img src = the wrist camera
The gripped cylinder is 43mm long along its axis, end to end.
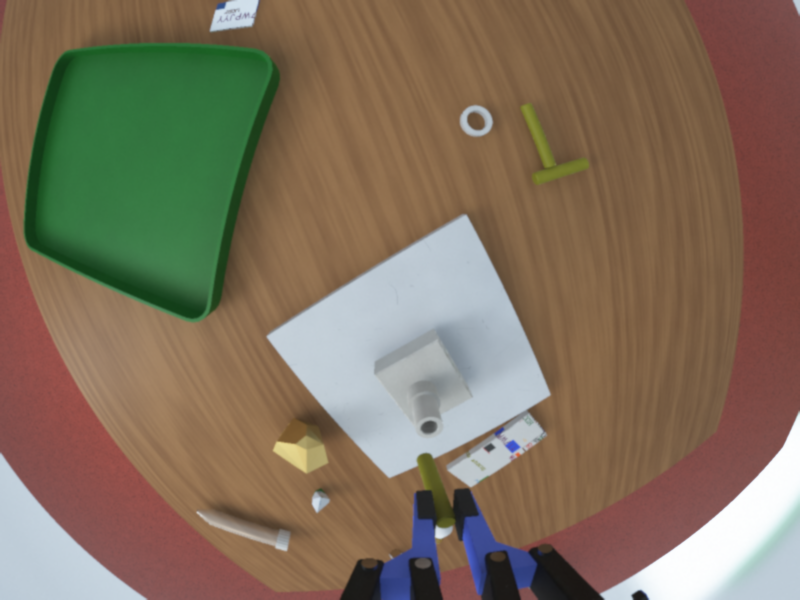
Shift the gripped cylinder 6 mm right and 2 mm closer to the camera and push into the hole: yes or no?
No. Swing the gripped cylinder's back end 6° left and 4° farther from the camera, pivoting on its tip. Then make that move, and push it straight in.

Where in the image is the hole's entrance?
[429, 427]

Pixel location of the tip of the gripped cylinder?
[424, 458]

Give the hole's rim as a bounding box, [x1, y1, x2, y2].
[420, 421, 438, 434]

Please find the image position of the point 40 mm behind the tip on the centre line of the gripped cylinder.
[445, 518]

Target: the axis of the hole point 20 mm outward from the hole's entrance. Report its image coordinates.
[435, 453]

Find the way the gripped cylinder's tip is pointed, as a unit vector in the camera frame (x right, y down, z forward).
[-0.15, -0.22, 0.96]

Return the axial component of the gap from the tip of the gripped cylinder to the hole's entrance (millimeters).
20 mm

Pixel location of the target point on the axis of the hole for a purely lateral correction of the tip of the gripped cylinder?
[435, 453]

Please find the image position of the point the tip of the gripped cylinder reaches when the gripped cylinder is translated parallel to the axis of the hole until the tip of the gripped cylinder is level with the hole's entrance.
[419, 432]
